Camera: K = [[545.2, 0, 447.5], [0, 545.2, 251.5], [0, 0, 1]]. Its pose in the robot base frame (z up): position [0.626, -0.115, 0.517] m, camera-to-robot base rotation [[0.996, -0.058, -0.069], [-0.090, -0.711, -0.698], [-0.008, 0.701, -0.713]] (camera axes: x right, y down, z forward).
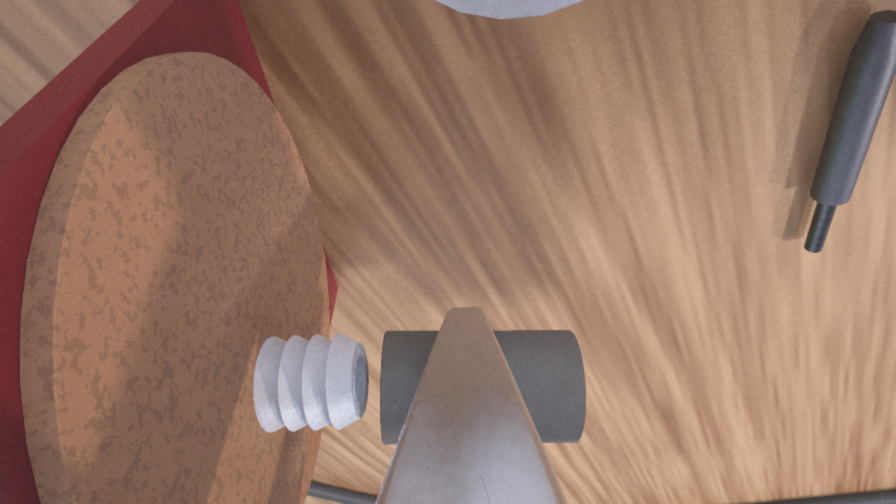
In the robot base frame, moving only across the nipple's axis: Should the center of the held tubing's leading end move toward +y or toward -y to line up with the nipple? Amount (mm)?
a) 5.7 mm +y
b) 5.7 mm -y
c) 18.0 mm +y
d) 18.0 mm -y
a
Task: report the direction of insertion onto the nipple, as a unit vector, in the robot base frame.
[-1.00, 0.00, 0.00]
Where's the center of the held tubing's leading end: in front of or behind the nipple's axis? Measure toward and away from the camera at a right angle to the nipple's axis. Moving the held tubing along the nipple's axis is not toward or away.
behind
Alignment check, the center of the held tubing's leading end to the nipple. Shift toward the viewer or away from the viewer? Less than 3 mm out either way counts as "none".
toward
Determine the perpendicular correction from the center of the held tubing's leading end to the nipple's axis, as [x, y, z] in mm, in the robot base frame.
[0.0, 5.7, 2.0]
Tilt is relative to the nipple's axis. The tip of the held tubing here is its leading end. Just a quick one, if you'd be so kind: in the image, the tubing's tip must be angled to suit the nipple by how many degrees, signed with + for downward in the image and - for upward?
+2°
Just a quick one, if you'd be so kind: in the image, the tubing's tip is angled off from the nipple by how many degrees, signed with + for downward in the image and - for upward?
-2°
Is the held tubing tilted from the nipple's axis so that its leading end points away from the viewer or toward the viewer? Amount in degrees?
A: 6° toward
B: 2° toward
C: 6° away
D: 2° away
A
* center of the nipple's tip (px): (360, 379)
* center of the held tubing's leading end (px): (384, 386)
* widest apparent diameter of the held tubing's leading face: 114 px
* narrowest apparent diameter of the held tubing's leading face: 9 px
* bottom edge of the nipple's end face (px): (360, 417)
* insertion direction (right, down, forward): [-1.00, 0.06, 0.07]
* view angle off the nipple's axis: 77°
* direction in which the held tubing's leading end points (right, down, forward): [-1.00, 0.00, -0.03]
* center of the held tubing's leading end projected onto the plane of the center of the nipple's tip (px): (368, 387)
